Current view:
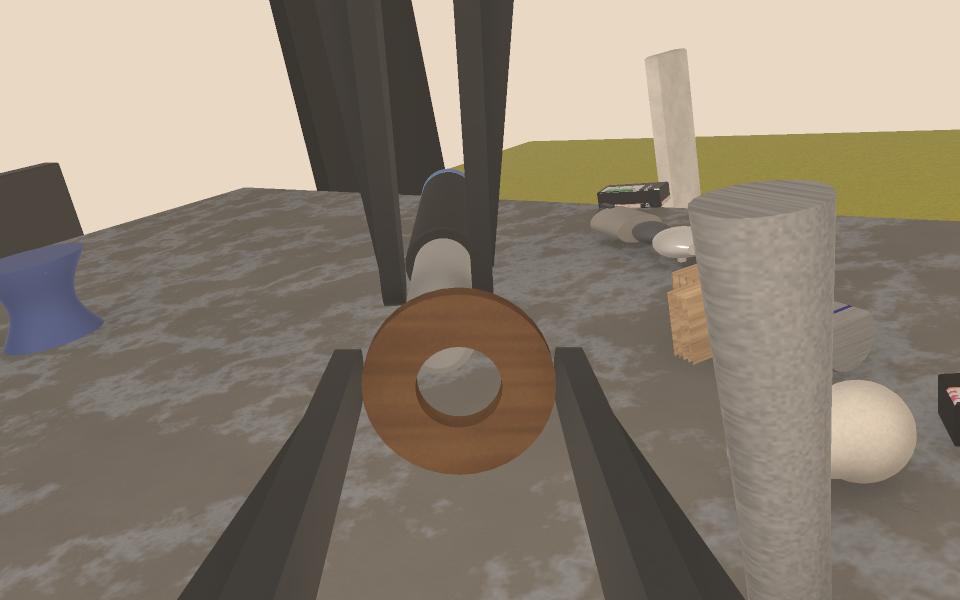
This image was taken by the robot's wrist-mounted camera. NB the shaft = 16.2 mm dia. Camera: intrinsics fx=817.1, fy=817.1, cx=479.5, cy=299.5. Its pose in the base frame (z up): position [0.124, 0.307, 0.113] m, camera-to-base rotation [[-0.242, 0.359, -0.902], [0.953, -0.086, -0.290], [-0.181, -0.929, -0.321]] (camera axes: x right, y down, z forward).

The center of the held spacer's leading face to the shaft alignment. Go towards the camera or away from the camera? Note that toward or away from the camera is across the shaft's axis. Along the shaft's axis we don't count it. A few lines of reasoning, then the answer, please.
Leading end at (459, 377), shaft at (437, 341)
Gap along the axis ≈ 6.4 mm
Pushed straight on, it lands at (459, 365)
Its miss has a component of 23.4 px away from the camera
Scale that way ≈ 4.42 px/mm
Offset = 23.4 / 4.42 = 5.3 mm
=> Towards
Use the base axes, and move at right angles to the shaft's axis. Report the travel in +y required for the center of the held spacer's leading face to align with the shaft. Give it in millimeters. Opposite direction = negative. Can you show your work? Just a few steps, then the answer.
Move right ≈ -4.8 mm, along [-0.26, 0.94, -0.23]
Move away from the camera ≈ -5.3 mm, along [0.08, -0.22, -0.97]
y: -4.8 × 0.94 + -5.3 × -0.22 = -3.3 mm
=> -3.3
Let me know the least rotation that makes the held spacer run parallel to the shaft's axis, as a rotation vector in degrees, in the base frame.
[0, 1, 0]
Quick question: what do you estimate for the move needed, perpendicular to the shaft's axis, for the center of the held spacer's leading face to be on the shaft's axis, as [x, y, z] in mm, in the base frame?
[0.8, -3.4, 6.3]
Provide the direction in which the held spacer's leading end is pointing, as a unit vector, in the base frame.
[-0.96, -0.26, -0.03]
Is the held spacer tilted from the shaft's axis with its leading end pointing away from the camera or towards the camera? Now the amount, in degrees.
0°
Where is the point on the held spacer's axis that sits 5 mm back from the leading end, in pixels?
(458, 387)
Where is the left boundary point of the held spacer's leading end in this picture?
(364, 373)
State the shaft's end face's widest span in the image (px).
58
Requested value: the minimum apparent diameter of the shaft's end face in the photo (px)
54
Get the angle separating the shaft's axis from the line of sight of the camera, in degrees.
21
